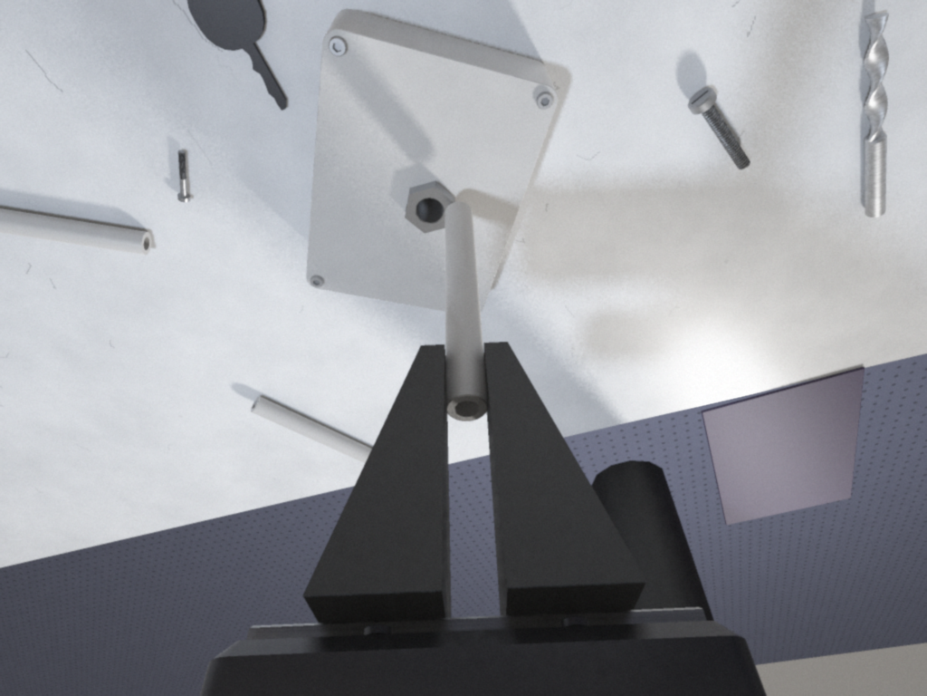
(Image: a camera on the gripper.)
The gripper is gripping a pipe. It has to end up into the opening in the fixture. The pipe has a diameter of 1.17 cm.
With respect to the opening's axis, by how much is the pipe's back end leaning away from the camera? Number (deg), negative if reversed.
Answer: 0
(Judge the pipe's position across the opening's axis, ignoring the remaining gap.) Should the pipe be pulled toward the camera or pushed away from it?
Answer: pushed
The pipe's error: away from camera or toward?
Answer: Toward the camera.
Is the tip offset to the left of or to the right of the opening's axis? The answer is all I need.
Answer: Right
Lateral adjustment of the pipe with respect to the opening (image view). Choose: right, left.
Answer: Left
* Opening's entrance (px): (429,211)
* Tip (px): (458,214)
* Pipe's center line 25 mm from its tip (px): (460,247)
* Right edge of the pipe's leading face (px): (472,214)
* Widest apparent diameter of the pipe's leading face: 28 px
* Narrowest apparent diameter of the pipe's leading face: 25 px
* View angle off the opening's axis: 30°
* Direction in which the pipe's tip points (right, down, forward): [-0.03, -0.69, 0.72]
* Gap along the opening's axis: 9.1 mm
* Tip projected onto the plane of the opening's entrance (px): (458,203)
